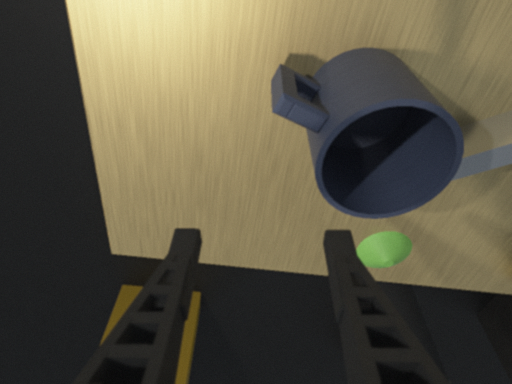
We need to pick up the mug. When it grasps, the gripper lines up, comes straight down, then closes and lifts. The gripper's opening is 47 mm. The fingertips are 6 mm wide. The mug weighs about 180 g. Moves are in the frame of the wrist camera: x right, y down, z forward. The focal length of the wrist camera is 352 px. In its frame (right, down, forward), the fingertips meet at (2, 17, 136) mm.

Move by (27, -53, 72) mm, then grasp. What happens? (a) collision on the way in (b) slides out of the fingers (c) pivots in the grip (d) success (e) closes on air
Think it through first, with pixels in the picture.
Open fingertips: (265, 130) and (345, 130)
Their height above the table: 47 mm
Way in: clear.
The fingers overlap it by 30 mm from their tips.
Width at the pads: 3 mm
Once gripped, the pads press on it about 5° from head-on.
Weight: about 180 g
Center of mass: (360, 122), 31 mm horizontally from the middle of where it's gripped
The pads can hold that.
Answer: d

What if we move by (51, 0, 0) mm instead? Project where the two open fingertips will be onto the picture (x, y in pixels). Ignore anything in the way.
(333, 235) and (456, 236)

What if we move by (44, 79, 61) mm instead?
(296, 362) and (381, 363)

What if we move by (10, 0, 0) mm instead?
(226, 234) and (348, 235)

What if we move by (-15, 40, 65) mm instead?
(193, 291) and (275, 292)

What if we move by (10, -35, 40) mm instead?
(234, 155) and (328, 156)

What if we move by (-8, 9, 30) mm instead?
(194, 246) and (294, 247)

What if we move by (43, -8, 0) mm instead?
(312, 214) and (434, 215)

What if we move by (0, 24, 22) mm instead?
(209, 282) and (314, 284)
